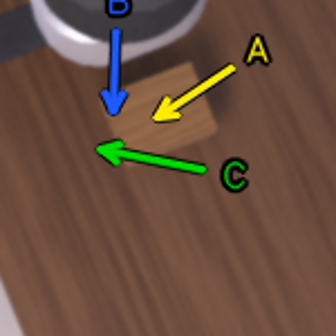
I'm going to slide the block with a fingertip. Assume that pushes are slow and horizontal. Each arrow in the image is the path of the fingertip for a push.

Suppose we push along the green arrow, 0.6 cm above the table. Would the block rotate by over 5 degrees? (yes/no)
yes
